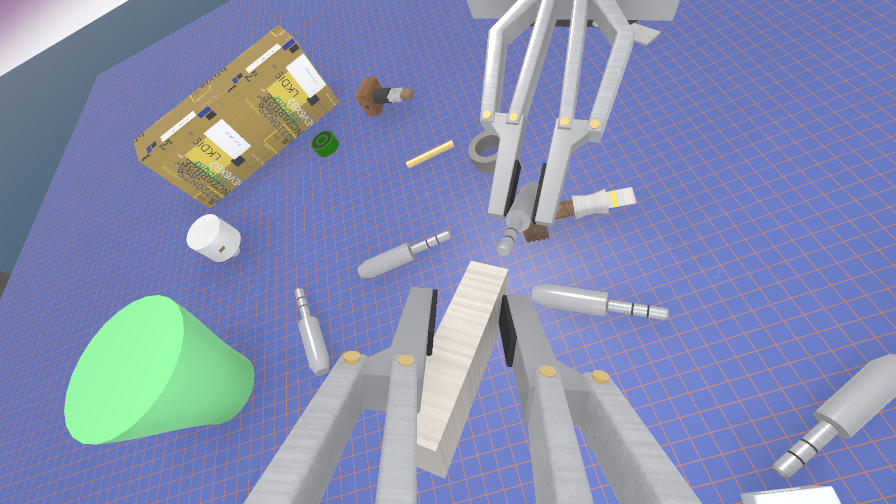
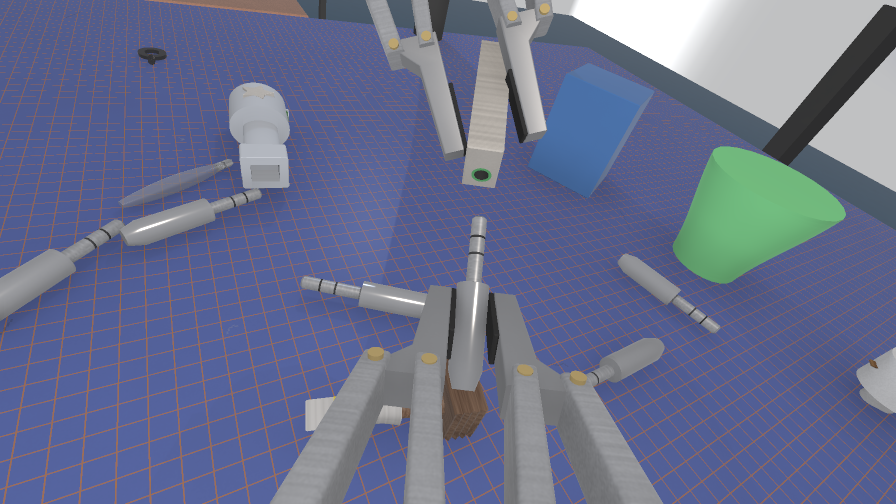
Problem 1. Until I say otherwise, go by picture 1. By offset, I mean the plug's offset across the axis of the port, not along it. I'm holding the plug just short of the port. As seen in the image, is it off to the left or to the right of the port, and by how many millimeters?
To the left, 1.3 mm
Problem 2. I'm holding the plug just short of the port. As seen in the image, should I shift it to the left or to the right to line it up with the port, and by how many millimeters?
To the right, 1.3 mm
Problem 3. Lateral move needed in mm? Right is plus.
1.3 mm
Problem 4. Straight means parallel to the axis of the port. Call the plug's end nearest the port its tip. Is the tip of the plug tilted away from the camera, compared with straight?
No
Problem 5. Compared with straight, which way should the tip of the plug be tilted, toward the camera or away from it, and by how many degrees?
Away from the camera, 11°
